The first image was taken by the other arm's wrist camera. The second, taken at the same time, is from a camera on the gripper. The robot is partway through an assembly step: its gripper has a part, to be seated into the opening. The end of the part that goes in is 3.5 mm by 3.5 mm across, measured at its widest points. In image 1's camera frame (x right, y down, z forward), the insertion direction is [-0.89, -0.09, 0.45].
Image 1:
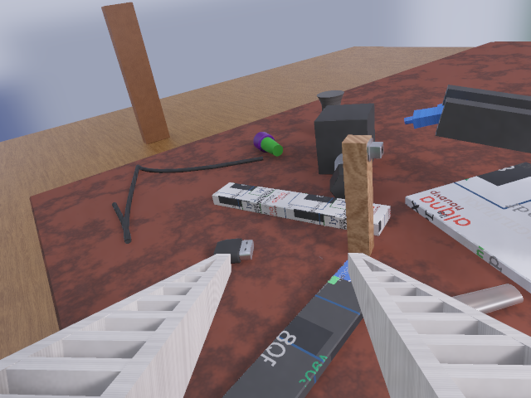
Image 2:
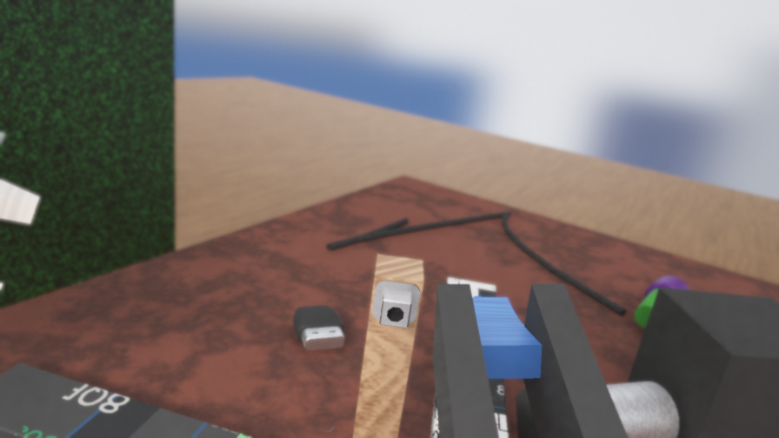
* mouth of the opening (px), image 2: (395, 314)
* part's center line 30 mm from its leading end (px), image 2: (507, 359)
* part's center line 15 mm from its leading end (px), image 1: (434, 115)
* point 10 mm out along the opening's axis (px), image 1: (401, 150)
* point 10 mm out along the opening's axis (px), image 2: (394, 337)
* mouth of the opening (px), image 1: (382, 150)
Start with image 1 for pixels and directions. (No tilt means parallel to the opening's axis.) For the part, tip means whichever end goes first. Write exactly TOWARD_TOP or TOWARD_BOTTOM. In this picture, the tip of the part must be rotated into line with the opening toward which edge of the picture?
TOWARD_TOP
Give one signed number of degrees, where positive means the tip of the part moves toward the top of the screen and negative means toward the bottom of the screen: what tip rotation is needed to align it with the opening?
10.6
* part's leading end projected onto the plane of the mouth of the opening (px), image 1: (388, 121)
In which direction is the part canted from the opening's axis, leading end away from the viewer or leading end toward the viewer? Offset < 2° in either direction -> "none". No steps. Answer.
away
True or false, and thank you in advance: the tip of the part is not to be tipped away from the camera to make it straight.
True
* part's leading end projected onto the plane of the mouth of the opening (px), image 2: (472, 285)
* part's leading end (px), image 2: (477, 303)
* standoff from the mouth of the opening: 8.8 mm
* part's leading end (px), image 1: (404, 121)
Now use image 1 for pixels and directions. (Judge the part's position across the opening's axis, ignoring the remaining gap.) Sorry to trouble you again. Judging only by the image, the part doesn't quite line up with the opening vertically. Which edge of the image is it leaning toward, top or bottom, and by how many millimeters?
Top, 15.7 mm
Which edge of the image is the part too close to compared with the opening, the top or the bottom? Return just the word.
top
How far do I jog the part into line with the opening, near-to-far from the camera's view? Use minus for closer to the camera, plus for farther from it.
-12.3 mm
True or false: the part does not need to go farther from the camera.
True
